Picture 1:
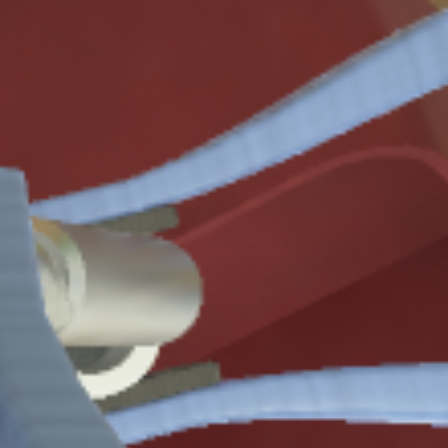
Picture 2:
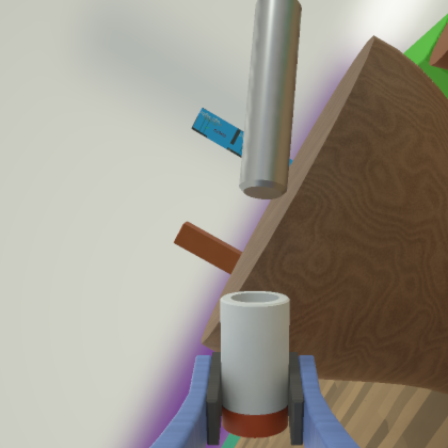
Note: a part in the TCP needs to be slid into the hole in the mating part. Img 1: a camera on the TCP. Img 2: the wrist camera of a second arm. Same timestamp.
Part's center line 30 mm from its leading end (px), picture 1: (60, 283)
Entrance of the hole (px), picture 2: (254, 297)
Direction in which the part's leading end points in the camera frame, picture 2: [-0.08, 0.99, -0.13]
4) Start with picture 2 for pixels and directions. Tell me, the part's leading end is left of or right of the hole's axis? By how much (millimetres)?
Right, 2 mm
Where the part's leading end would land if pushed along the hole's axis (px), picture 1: (122, 297)
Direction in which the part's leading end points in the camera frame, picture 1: [0.35, 0.16, 0.92]
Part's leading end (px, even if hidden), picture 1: (152, 291)
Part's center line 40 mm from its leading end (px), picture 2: (278, 8)
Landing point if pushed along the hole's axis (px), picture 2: (262, 301)
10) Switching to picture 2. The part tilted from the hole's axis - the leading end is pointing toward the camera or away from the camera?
Toward
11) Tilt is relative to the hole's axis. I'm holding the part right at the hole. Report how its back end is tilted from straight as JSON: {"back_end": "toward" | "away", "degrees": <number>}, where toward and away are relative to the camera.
{"back_end": "away", "degrees": 21}
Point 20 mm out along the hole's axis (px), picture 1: (113, 318)
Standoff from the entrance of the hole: 22 mm
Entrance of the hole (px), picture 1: (89, 321)
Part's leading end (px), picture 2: (262, 193)
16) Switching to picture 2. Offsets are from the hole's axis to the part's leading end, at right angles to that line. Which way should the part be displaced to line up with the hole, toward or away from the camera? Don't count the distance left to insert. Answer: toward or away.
away
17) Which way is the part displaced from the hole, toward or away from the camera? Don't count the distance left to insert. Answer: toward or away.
toward
